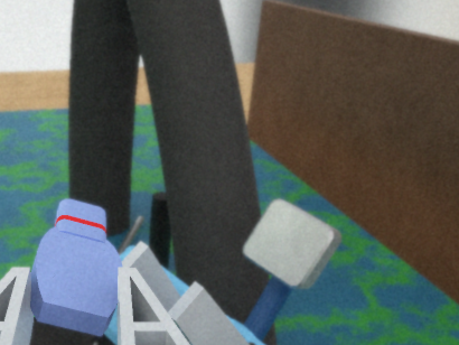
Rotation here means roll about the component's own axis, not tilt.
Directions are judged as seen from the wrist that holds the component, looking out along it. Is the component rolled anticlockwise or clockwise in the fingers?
clockwise

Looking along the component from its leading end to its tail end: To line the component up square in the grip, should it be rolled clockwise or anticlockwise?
clockwise

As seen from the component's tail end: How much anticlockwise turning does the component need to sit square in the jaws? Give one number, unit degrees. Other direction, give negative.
17
